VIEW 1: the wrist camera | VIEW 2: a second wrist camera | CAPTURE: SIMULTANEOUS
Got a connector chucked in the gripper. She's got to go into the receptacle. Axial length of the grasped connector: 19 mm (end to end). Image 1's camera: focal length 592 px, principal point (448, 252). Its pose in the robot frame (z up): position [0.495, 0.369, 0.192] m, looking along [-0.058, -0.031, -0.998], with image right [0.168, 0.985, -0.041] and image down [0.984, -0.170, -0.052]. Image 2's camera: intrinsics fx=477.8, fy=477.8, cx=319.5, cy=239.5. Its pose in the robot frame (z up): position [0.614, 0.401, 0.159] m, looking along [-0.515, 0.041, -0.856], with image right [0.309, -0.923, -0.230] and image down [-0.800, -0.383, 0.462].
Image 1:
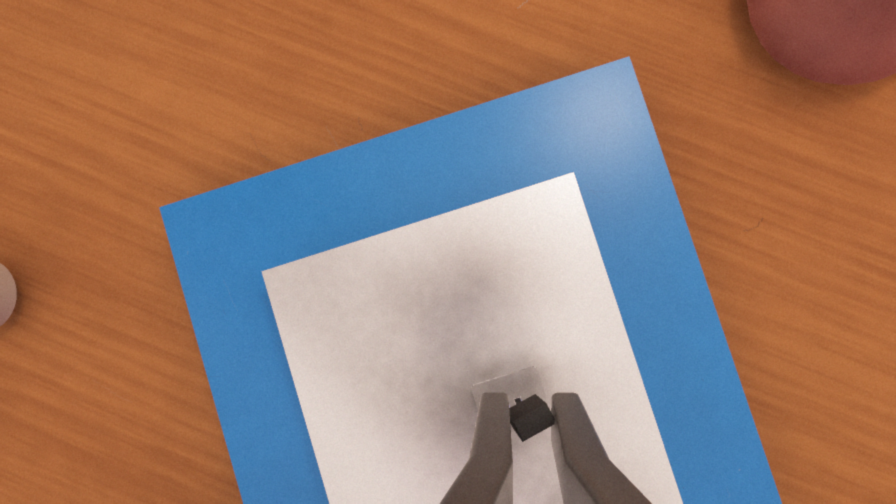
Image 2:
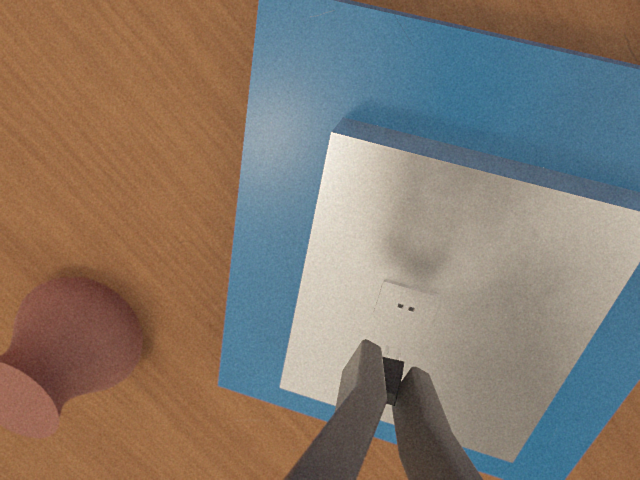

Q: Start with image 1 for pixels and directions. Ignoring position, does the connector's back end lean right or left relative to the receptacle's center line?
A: Right
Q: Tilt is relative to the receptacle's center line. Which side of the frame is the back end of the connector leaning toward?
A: Right
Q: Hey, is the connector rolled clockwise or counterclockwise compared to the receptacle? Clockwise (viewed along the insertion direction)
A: Counterclockwise
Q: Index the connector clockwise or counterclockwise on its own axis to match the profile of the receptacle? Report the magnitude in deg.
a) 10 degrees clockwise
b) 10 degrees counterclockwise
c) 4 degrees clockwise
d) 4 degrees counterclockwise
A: a
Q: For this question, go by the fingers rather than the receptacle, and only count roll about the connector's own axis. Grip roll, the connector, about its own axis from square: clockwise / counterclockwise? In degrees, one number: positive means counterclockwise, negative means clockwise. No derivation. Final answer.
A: +27
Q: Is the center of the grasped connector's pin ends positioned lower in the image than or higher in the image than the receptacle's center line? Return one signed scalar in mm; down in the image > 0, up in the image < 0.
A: -2.9
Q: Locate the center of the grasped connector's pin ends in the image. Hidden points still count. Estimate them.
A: (519, 405)
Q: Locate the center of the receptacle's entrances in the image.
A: (511, 403)
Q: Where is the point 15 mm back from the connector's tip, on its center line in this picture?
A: (530, 418)
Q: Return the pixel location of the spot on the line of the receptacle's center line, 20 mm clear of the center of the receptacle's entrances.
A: (517, 420)
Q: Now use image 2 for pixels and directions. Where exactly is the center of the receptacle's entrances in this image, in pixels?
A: (405, 308)
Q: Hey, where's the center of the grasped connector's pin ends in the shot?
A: (393, 348)
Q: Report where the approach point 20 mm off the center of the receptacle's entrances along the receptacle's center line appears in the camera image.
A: (400, 349)
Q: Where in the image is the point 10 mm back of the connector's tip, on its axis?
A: (387, 371)
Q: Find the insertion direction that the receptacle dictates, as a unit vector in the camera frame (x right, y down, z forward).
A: [0.23, -0.46, 0.86]
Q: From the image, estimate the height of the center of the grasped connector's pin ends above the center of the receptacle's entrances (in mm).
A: 17.2 mm
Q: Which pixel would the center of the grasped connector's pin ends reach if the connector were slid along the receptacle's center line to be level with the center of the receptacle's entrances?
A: (399, 312)
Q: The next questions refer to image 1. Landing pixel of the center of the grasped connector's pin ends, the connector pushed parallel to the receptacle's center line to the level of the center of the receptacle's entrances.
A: (514, 392)
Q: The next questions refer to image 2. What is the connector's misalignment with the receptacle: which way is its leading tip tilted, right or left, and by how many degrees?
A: Right, 5 degrees
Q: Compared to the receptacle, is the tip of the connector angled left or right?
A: Right.
